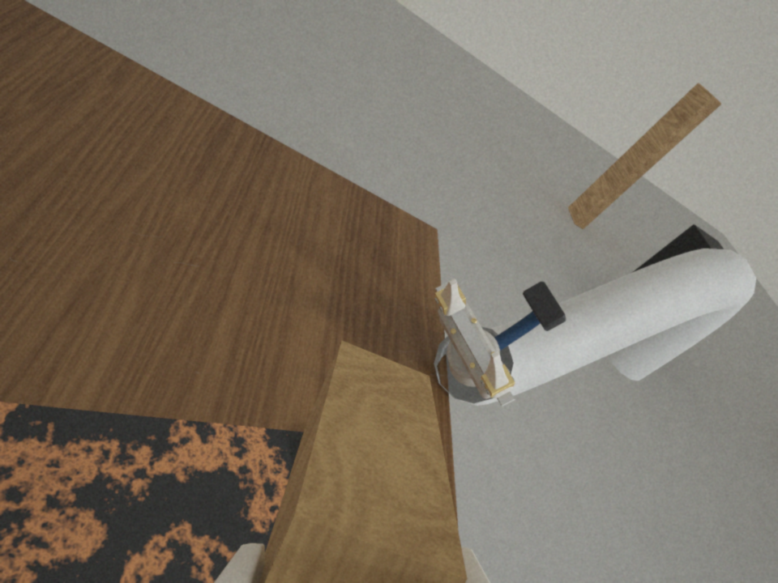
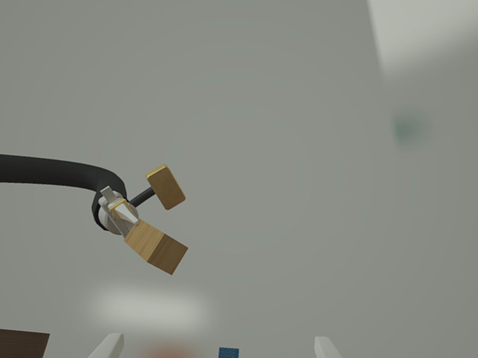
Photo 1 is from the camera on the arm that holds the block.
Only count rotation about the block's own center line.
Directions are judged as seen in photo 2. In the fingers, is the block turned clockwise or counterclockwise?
counterclockwise

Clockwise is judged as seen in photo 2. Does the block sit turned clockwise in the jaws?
no

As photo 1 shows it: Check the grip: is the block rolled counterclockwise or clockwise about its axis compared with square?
clockwise

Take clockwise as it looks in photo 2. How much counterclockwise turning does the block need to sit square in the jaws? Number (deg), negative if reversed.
-22
